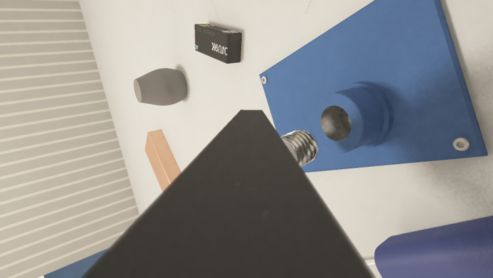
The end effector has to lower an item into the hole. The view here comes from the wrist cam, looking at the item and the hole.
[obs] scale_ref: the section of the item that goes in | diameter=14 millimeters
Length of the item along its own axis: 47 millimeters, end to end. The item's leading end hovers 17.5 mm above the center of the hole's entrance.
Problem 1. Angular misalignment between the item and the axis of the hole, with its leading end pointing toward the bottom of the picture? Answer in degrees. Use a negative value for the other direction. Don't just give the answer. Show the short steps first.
Leading end at [304, 145]
10 mm back along its center line: [288, 153]
If it were straight, that would be at [286, 152]
The difference has a component of 1.6 px toward the bottom of the picture
At about 2.64 px/mm, that's 1.6 / 2.64 = 0.6 mm
Its tail end leans asin(0.6 / 10) = 3° that way, so its leading end points toward the top of the picture
Final answer: -3

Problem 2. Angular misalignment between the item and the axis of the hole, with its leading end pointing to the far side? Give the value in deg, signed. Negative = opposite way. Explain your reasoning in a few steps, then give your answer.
If it were straight, the item would be seen about 46° from end-on
It's seen about 41° from end-on
Its tail end leans 46 - 41 = 5° to the near side, so its leading end points to the far side
Final answer: +5

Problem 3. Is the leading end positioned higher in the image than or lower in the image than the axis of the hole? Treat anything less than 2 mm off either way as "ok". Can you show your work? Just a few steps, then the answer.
Leading end at [304, 145], hole at [335, 123]
Gap along the axis ≈ 17.5 mm
Pushed straight in, it lands at [331, 135]
Its miss has a component of 10.1 px toward the bottom of the picture
Scale that way ≈ 2.33 px/mm
Offset = 10.1 / 2.33 = 4.3 mm
Final answer: Lower

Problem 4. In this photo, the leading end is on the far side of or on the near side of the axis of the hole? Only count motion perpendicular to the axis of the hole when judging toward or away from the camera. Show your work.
Leading end at [304, 145], hole at [335, 123]
Gap along the axis ≈ 17.5 mm
Pushed straight in, it lands at [331, 135]
Its miss has a component of 7.2 px to the far side
Scale that way ≈ 1.86 px/mm
Offset = 7.2 / 1.86 = 3.9 mm
Final answer: Far side
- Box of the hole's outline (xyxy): [320, 105, 351, 141]
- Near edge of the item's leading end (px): [316, 141]
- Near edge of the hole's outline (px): [349, 118]
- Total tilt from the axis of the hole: 7 degrees
